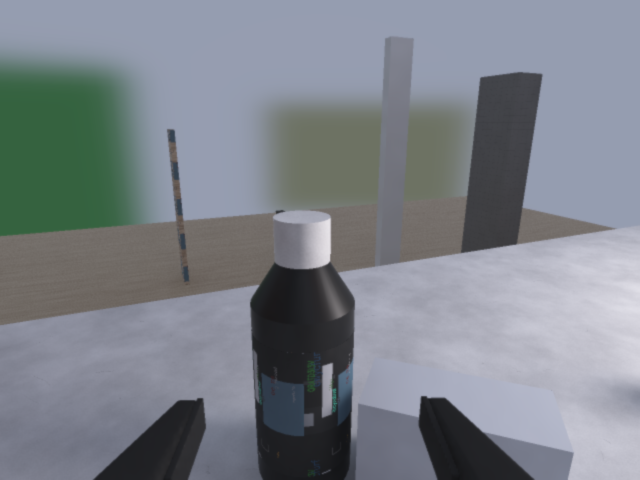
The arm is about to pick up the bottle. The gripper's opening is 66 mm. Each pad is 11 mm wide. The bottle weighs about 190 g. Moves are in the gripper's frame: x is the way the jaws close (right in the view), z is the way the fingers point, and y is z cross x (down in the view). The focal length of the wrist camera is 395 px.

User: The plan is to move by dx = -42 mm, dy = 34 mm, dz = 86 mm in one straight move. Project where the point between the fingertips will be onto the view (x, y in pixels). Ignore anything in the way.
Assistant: [235, 353]

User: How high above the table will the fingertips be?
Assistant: 71 mm

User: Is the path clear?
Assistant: No.

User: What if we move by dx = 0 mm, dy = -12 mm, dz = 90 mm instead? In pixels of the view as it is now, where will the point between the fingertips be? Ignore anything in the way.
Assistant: [312, 270]

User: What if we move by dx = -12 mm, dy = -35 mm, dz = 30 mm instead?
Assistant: [278, 269]

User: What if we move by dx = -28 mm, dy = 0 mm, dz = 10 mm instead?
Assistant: [227, 391]
